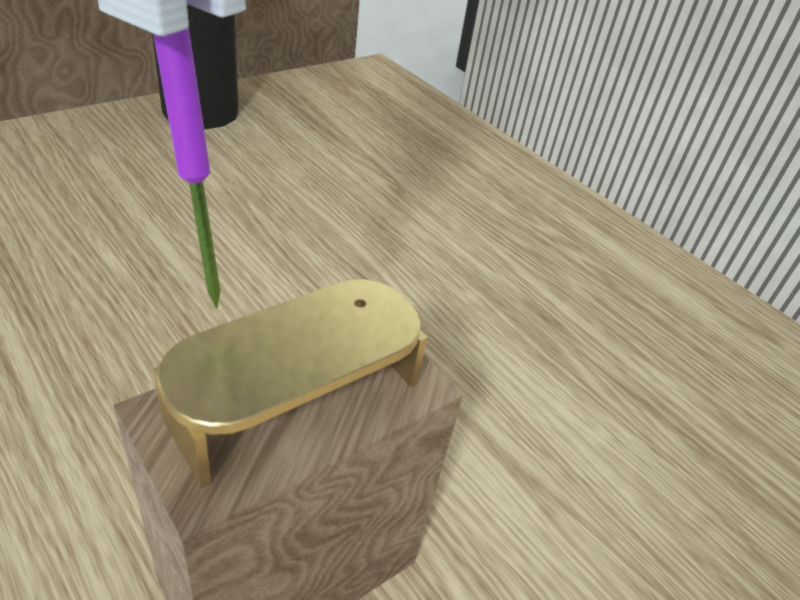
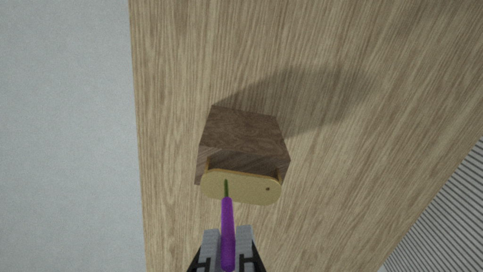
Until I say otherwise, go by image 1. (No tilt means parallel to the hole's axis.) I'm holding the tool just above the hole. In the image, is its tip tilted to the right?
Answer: Yes

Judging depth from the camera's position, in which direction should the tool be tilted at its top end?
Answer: Toward the camera's position

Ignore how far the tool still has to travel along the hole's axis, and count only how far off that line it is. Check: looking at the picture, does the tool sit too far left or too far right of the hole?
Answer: Too far left

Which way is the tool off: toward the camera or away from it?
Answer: Toward the camera, 12 mm.

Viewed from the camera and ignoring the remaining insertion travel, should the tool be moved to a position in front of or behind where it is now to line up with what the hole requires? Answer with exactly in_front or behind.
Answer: behind

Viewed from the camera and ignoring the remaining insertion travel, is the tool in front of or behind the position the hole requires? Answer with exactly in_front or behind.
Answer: in_front
